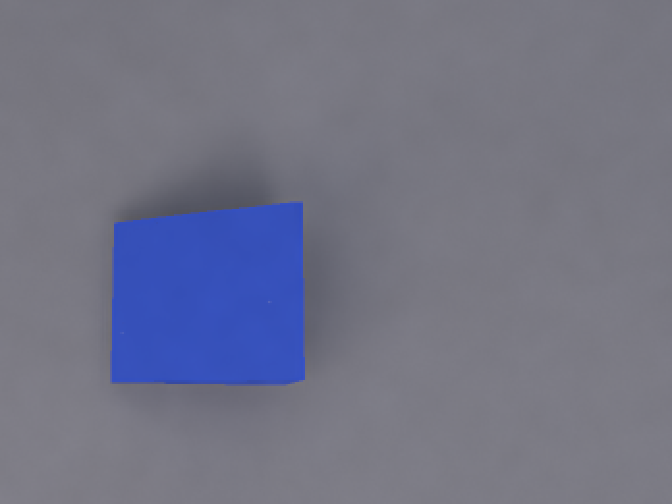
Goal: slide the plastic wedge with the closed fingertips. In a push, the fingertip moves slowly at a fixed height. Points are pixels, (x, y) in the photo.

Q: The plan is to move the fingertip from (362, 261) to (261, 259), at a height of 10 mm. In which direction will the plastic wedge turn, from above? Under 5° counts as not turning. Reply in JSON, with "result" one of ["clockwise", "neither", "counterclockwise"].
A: {"result": "counterclockwise"}
